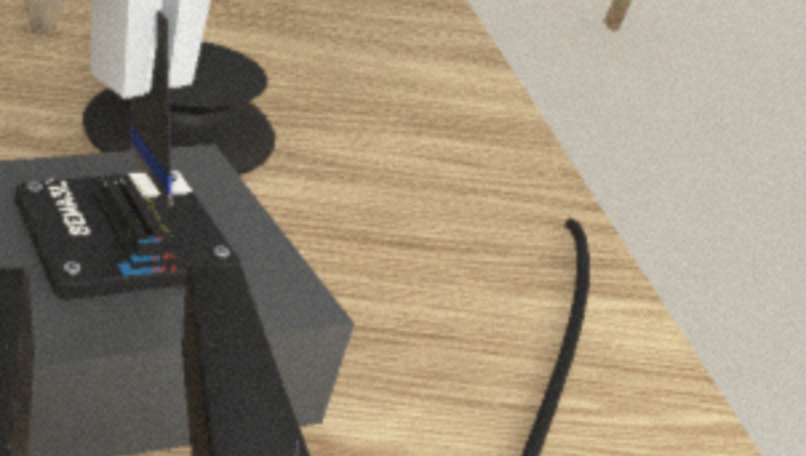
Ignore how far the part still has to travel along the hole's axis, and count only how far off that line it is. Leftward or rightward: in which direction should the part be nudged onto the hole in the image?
Leftward
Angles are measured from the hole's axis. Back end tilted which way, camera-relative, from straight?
Toward the camera.
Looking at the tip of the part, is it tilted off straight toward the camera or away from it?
Away
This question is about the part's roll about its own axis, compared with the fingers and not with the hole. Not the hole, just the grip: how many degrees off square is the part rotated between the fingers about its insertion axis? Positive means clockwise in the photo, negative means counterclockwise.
14.1°
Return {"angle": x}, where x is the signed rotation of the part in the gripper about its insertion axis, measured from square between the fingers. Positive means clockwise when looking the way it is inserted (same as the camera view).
{"angle": 14.1}
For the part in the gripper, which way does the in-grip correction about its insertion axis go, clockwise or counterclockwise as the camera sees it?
counterclockwise
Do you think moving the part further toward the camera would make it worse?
Yes
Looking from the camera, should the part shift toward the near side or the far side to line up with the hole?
Far side
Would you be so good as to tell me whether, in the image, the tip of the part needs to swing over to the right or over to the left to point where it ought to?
It needs to swing 8.6° over to the left.
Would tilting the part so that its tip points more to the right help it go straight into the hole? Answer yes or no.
no
